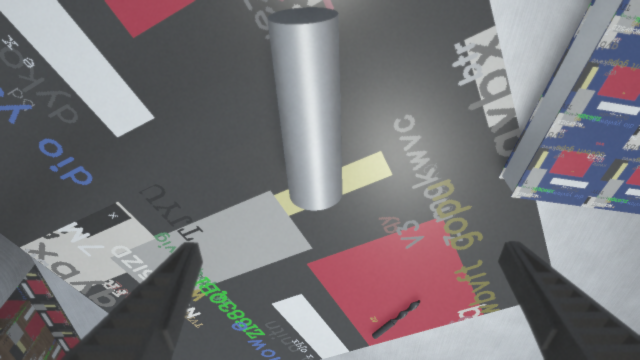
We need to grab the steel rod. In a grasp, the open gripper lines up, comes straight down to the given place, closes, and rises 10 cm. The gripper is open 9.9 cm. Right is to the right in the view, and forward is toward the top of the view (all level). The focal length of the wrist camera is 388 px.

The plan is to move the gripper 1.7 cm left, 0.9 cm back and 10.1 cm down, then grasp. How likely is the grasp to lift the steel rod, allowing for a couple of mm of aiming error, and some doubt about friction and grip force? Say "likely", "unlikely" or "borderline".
unlikely

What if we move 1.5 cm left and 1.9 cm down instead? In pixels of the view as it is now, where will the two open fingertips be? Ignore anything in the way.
[172, 213] and [439, 213]

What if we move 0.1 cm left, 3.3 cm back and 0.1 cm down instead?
[214, 309] and [474, 309]

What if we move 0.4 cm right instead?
[212, 252] and [512, 251]

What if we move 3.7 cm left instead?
[88, 252] and [388, 251]

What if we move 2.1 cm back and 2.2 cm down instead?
[223, 248] and [466, 247]

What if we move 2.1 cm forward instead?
[188, 202] and [520, 201]

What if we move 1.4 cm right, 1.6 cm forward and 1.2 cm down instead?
[243, 191] and [541, 190]

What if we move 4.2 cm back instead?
[219, 326] and [472, 326]
